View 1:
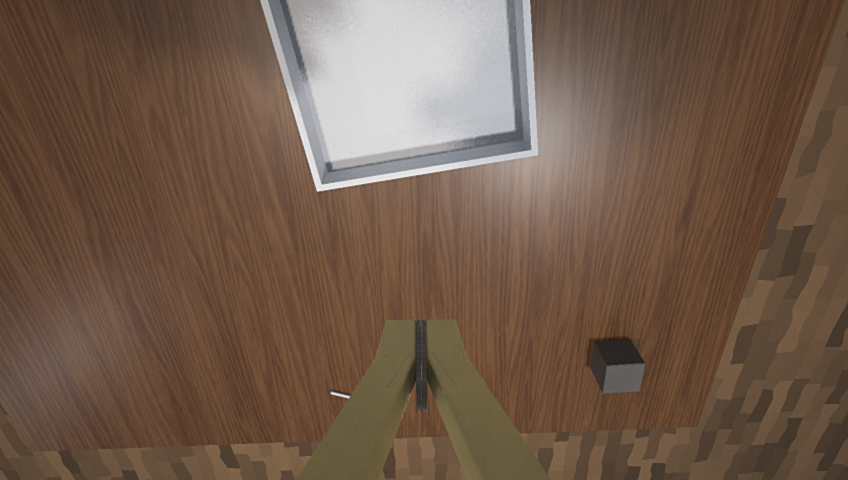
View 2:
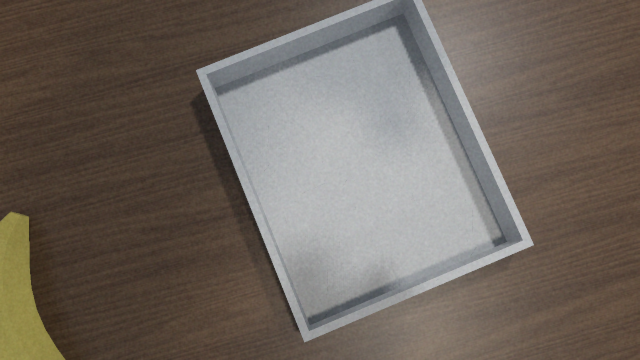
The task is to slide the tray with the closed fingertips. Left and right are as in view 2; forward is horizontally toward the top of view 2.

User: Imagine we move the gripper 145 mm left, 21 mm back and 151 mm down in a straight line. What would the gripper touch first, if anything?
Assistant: Nothing
